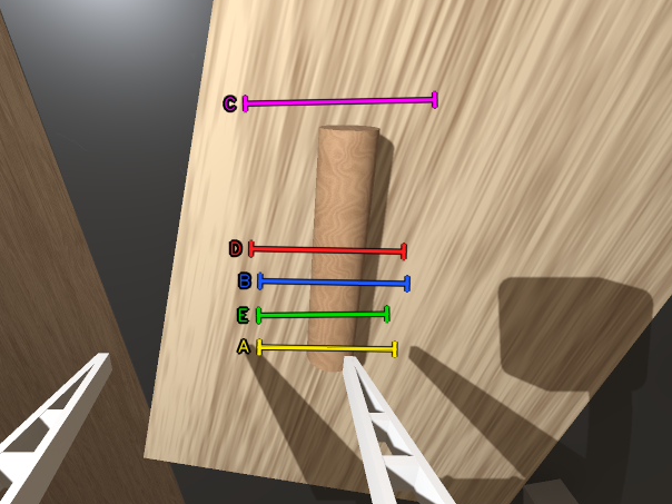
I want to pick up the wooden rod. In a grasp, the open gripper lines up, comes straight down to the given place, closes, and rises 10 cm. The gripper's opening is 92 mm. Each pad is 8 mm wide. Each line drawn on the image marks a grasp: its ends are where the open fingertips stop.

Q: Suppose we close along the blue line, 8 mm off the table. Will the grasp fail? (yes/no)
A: no
